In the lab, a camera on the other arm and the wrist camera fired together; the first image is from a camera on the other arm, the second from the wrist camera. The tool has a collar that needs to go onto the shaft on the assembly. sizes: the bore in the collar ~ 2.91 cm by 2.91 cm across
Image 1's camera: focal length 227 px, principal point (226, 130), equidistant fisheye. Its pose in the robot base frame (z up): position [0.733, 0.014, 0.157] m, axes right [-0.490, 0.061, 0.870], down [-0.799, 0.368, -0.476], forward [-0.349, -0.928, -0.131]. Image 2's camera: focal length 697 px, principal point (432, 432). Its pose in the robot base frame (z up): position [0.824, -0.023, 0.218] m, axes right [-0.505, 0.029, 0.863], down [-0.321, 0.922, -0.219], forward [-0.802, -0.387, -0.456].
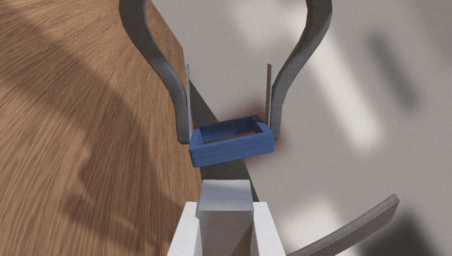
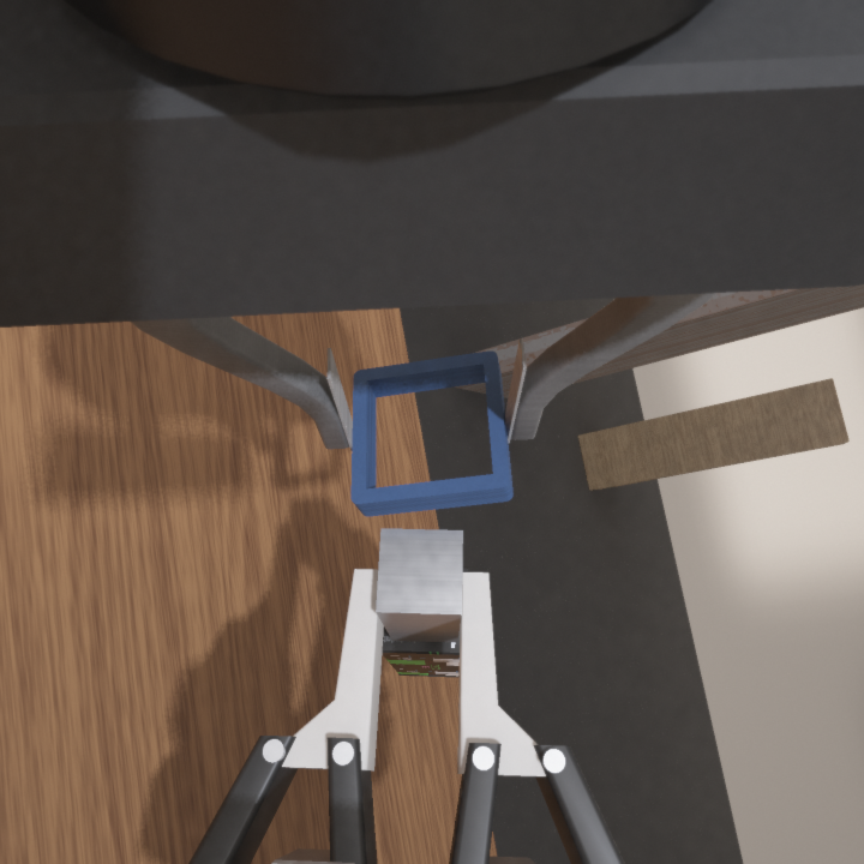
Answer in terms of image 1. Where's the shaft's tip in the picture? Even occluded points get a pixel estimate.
(226, 193)
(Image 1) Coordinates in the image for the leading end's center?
(230, 145)
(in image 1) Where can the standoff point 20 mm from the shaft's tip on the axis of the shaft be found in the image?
(226, 147)
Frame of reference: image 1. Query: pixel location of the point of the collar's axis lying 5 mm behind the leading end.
(229, 136)
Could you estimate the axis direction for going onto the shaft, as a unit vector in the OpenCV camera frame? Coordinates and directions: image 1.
[0.00, 0.93, 0.36]
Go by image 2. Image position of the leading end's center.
(433, 440)
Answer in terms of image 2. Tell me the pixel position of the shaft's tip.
(420, 570)
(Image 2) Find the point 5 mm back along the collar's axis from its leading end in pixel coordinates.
(429, 431)
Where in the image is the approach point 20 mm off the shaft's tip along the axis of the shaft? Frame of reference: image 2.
(417, 550)
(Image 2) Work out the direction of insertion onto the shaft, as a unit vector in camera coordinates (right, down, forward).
[0.02, 0.39, 0.92]
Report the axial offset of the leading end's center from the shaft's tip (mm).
6.5 mm
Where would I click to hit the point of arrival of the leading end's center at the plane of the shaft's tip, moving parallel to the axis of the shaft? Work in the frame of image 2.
(433, 450)
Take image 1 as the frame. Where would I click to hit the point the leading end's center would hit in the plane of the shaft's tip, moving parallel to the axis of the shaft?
(230, 157)
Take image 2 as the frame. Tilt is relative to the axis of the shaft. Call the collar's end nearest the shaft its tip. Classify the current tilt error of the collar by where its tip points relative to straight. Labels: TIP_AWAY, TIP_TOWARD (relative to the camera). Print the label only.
TIP_TOWARD
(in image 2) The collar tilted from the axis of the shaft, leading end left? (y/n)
No
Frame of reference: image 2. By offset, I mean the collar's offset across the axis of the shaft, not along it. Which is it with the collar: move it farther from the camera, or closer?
Move it closer to the camera, 30.0 mm.
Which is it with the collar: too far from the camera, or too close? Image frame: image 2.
Too far from the camera, 30.0 mm.
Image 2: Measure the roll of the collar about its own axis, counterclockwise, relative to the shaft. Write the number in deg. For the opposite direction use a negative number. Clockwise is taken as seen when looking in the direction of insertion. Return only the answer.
5
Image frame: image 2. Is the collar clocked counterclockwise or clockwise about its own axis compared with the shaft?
Counterclockwise
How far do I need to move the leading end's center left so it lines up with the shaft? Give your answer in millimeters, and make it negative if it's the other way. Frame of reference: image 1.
1.9
